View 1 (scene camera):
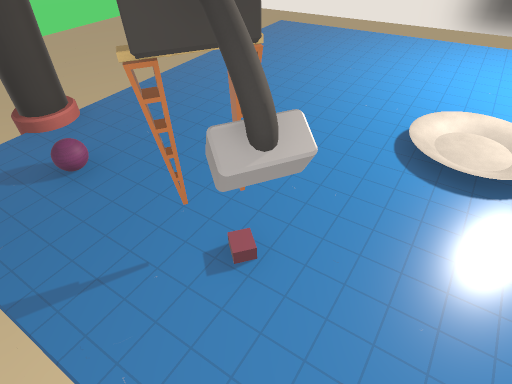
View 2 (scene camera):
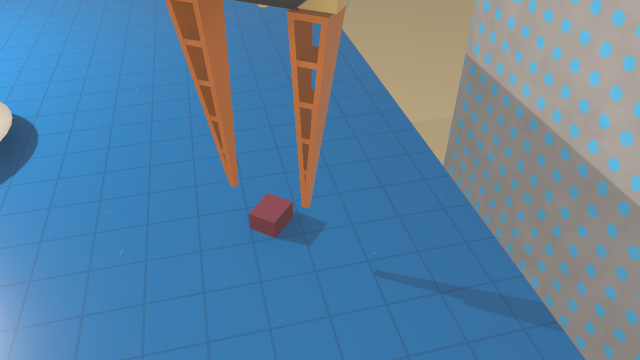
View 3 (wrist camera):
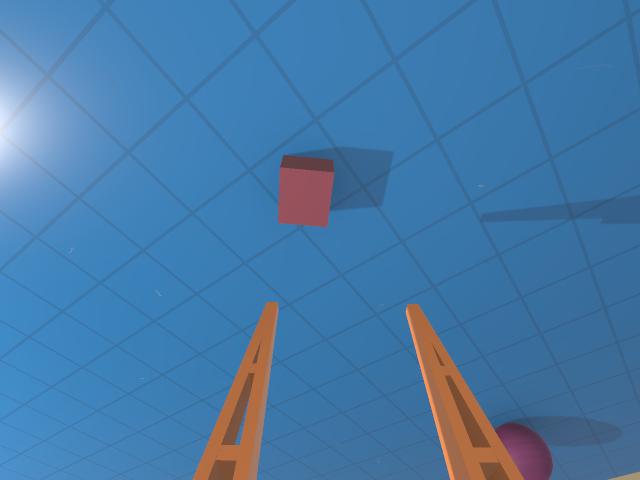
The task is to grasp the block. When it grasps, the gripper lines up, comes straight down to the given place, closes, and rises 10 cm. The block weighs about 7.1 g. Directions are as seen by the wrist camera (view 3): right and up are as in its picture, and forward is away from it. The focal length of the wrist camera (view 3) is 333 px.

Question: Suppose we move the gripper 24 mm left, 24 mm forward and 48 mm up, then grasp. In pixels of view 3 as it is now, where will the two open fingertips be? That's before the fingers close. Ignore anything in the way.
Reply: (230, 183) and (337, 185)

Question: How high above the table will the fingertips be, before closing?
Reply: 5 mm

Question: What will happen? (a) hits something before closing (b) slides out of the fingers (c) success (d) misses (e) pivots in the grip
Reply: c
